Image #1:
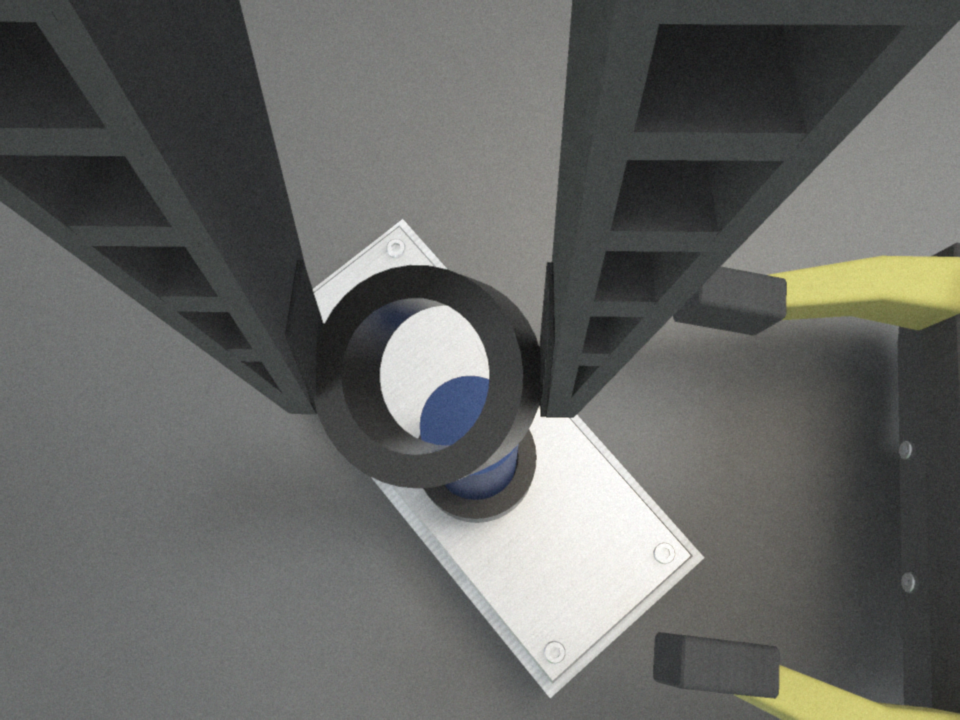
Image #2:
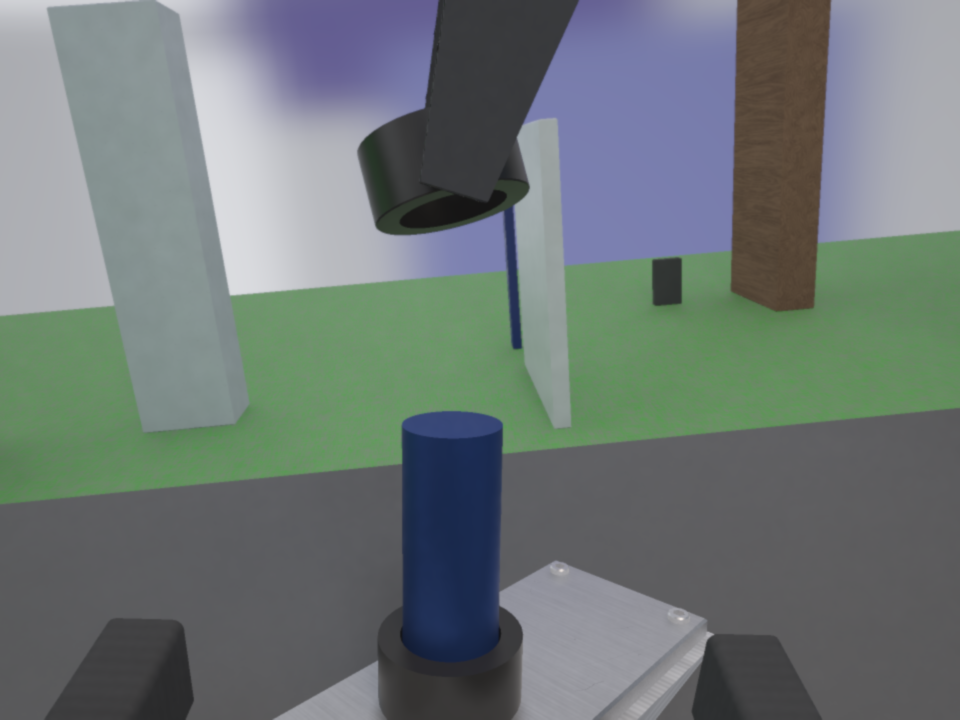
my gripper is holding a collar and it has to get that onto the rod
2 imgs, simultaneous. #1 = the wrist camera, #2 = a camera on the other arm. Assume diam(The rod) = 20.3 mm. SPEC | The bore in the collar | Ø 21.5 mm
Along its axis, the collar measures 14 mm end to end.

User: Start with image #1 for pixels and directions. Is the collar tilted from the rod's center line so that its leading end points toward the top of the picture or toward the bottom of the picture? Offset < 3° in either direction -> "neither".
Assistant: Up
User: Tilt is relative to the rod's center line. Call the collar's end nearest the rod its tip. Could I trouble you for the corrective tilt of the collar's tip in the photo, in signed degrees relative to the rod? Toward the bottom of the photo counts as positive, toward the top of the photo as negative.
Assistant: +13°
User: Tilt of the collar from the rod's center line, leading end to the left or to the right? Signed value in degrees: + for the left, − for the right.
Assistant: -14
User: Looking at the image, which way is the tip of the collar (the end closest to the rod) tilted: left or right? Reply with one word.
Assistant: right
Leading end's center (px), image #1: (445, 375)
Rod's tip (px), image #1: (470, 424)
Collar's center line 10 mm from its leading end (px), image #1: (424, 376)
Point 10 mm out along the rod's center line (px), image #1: (468, 415)
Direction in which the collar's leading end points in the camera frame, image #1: [0.26, 0.01, 0.96]
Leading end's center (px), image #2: (453, 210)
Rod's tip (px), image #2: (452, 423)
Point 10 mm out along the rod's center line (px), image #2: (452, 374)
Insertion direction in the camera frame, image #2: [-0.02, 0.98, 0.18]
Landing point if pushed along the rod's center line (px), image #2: (451, 420)
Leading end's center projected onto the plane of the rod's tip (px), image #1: (457, 424)
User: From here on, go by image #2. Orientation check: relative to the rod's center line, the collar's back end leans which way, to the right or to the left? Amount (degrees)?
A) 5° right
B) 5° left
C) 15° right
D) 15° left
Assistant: D
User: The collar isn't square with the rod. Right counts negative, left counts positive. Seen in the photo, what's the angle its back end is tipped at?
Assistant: 15°
